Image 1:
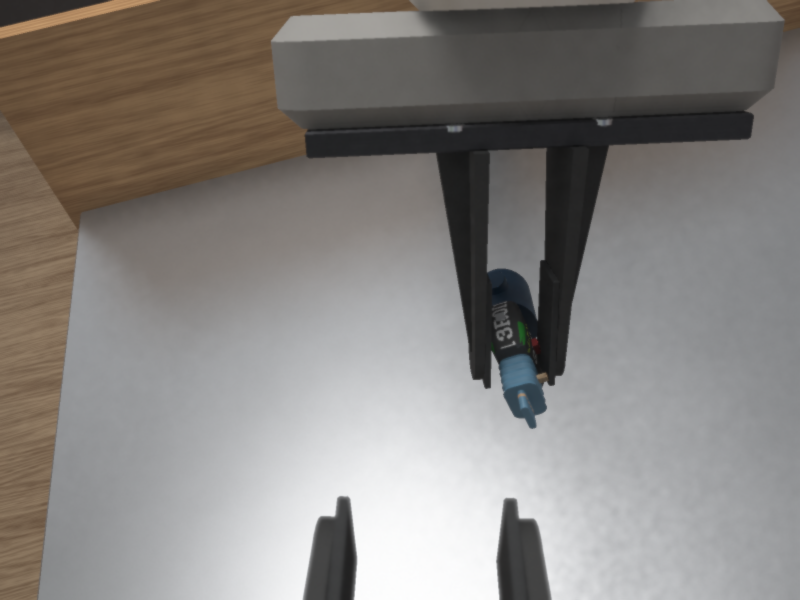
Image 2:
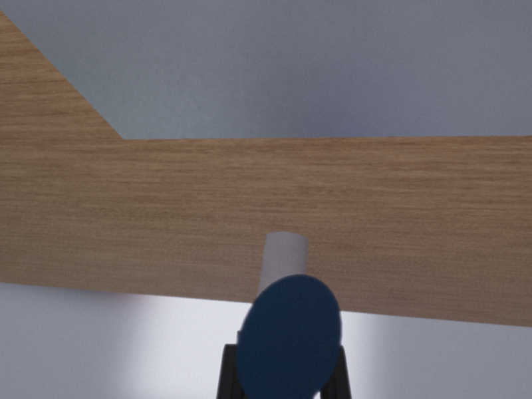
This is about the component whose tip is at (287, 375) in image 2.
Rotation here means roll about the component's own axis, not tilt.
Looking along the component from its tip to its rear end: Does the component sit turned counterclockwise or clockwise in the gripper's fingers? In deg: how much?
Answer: 21.3° counterclockwise
